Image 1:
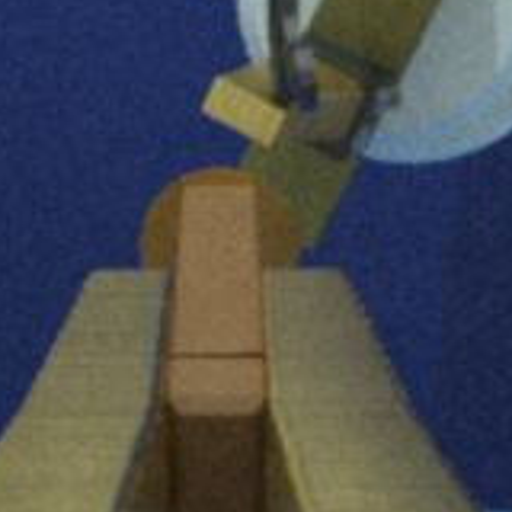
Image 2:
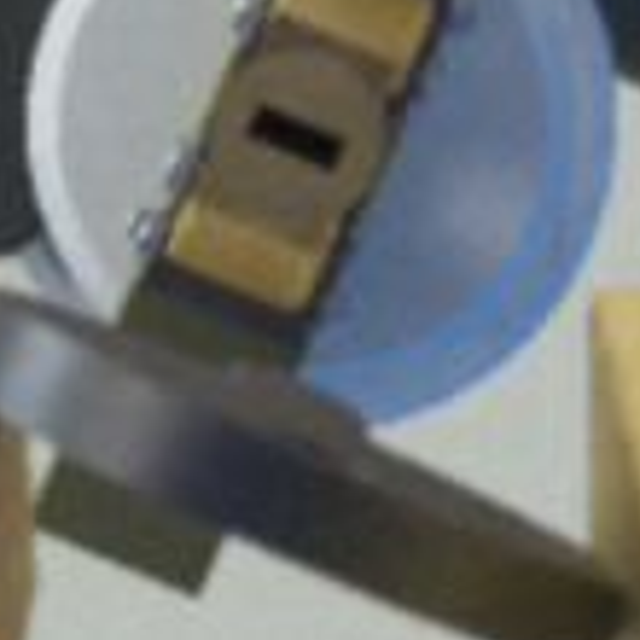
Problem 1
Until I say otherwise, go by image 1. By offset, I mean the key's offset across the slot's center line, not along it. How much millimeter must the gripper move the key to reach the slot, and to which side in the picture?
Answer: 9.9 mm to the left

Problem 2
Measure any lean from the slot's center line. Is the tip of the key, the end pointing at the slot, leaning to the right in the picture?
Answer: Yes

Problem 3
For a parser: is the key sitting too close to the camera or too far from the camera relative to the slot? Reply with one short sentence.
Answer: It is too far from the camera.

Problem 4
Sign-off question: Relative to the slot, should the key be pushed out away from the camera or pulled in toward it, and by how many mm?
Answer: In toward the camera, 5.7 mm

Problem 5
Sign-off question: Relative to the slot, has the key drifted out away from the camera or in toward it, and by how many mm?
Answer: Out away from the camera, 5.7 mm
